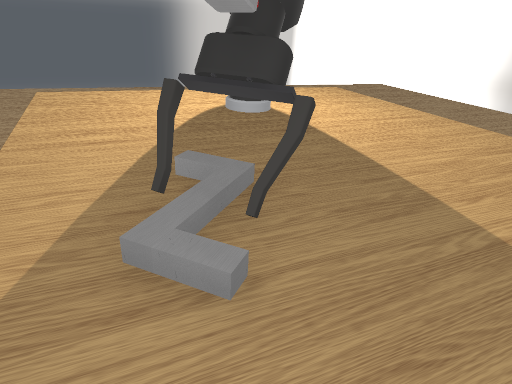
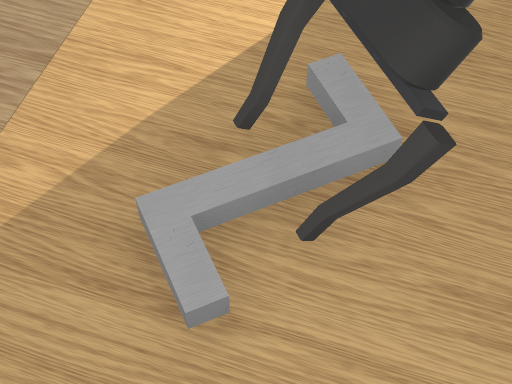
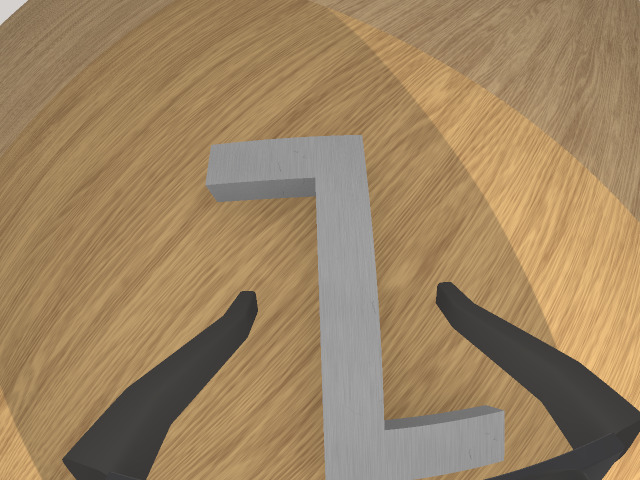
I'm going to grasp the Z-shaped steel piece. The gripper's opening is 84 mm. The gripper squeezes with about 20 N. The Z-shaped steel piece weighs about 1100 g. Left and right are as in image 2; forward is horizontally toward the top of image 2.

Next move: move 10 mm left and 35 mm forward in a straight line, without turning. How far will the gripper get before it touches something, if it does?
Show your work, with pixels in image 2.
Path of the gripper's tip: (271, 177) to (255, 133)
Height above the table: 10 mm to 10 mm
After 30 mm, a finger hits the Z-shaped steel piece at (292, 190).
Answer: About 30 mm
